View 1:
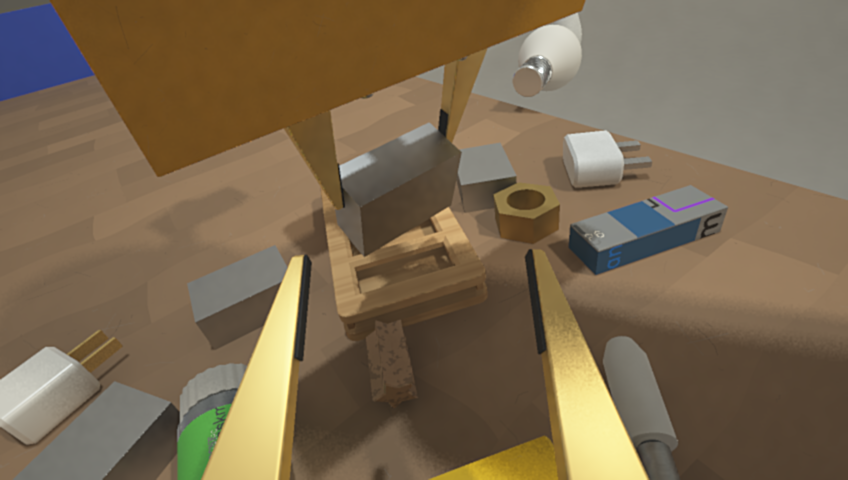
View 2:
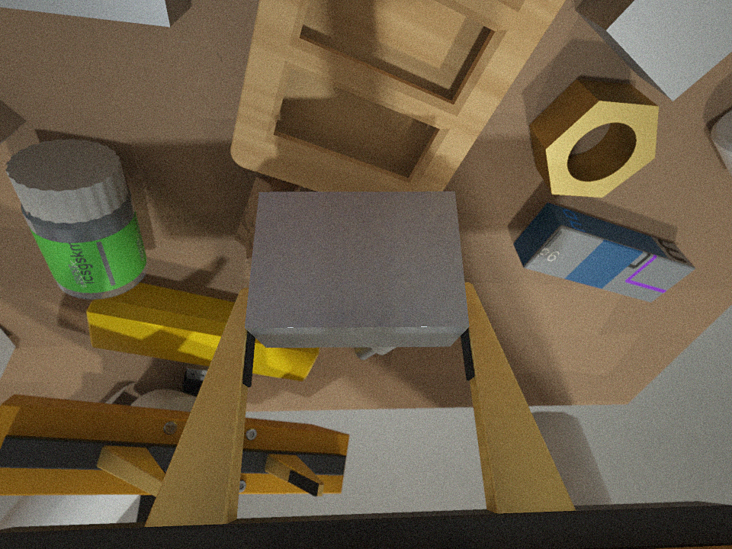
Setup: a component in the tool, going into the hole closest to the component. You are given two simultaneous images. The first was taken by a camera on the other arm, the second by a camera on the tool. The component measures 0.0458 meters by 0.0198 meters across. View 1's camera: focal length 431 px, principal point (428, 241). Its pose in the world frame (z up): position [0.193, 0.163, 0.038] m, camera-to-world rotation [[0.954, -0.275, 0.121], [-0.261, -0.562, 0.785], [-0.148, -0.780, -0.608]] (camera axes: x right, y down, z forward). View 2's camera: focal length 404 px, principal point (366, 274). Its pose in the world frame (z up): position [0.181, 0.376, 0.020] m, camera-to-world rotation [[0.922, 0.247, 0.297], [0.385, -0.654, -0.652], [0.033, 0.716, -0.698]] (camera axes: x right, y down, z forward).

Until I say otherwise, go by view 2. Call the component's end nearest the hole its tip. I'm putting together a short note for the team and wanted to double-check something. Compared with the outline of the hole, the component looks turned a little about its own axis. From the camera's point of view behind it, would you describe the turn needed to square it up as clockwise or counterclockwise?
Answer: Clockwise
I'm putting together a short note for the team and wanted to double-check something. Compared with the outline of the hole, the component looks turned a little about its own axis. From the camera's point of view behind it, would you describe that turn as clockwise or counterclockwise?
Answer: Counterclockwise
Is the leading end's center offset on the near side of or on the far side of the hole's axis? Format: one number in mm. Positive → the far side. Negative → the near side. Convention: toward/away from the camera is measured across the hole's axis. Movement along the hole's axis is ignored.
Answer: 5
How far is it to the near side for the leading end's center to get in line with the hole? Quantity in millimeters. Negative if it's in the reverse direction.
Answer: 5
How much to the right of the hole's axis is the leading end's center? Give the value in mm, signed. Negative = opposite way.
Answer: -1
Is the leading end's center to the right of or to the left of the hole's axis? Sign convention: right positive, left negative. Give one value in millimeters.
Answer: -1
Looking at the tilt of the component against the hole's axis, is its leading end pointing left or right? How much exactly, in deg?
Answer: 1.6° right
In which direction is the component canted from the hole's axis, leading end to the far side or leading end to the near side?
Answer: near side
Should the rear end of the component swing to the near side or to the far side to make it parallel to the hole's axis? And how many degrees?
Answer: 22.4° to the near side
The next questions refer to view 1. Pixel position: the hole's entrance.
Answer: (403, 263)
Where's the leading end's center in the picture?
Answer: (396, 214)
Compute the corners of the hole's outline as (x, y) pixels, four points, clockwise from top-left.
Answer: (353, 264), (442, 238), (455, 262), (358, 291)
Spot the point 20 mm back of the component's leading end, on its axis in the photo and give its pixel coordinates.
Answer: (396, 183)
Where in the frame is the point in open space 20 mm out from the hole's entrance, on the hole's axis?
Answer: (394, 230)
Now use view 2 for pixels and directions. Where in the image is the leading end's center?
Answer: (357, 213)
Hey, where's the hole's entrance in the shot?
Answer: (356, 135)
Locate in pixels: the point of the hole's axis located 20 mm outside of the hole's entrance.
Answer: (358, 170)
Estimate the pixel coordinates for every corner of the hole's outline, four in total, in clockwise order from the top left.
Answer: (290, 71), (441, 132), (410, 186), (272, 138)
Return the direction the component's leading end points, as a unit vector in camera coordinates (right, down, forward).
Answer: [-0.01, -0.93, 0.37]
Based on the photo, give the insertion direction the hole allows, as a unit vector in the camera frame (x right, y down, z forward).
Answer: [-0.03, -0.72, 0.70]
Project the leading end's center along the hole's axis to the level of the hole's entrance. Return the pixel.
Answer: (355, 151)
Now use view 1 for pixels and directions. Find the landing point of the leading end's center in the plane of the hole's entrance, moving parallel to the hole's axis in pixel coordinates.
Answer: (408, 269)
